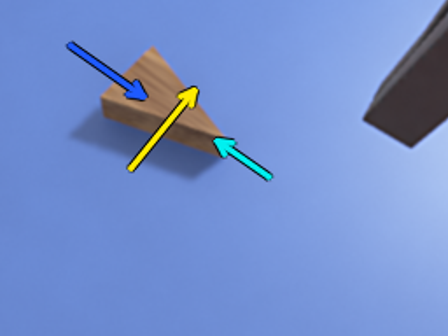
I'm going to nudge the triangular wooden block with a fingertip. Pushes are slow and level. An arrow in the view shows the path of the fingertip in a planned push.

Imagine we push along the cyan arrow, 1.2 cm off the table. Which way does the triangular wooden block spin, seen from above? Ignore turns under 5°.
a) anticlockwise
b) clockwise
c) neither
c
